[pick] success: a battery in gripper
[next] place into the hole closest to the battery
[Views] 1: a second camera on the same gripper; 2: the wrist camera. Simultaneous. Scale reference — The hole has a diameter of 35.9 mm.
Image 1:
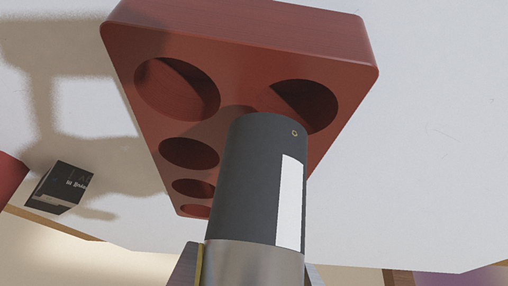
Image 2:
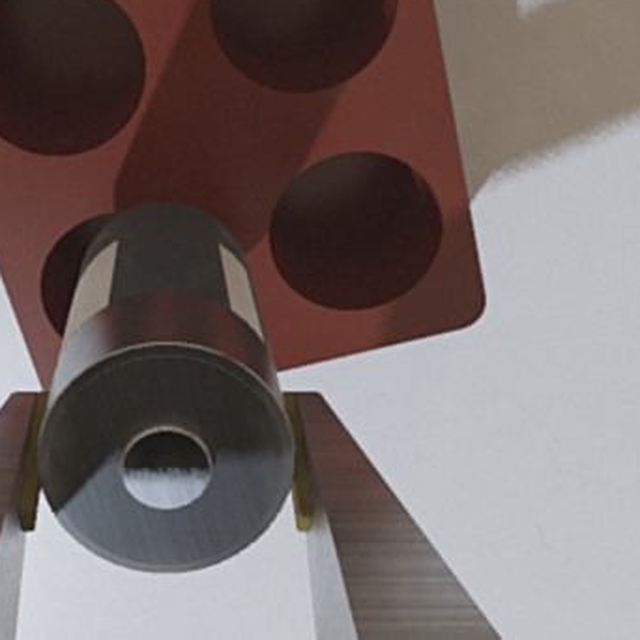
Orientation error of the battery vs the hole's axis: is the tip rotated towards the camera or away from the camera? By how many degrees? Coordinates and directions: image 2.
Away, 6°
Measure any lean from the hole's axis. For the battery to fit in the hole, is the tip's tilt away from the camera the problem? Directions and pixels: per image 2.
Yes
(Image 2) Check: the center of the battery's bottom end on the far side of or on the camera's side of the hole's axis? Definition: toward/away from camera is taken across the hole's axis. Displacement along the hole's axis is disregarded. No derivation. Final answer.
Camera's side
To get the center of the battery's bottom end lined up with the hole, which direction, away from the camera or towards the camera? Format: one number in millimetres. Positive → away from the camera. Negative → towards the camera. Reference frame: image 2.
8.0
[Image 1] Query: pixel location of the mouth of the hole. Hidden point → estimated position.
[294, 111]
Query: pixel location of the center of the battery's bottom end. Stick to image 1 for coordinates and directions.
[267, 135]
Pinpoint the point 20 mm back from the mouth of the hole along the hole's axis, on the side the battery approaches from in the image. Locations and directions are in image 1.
[294, 150]
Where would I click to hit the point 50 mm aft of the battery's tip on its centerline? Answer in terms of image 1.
[251, 269]
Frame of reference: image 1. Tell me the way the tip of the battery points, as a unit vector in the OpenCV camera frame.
[0.13, -0.86, 0.49]
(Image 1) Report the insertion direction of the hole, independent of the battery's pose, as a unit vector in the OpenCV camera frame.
[0.09, -0.82, 0.57]
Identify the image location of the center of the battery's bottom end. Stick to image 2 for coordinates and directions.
[165, 282]
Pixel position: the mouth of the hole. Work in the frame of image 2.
[124, 290]
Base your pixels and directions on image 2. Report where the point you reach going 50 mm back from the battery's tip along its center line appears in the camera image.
[165, 417]
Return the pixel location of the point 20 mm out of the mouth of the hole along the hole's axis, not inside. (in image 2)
[120, 340]
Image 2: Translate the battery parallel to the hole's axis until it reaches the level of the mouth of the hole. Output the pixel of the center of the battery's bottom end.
[165, 258]
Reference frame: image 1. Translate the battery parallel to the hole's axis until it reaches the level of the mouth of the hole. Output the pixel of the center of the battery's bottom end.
[268, 115]
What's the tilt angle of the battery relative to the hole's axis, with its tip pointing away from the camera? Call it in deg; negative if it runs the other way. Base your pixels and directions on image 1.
-5
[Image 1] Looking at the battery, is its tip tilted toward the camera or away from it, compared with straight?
toward
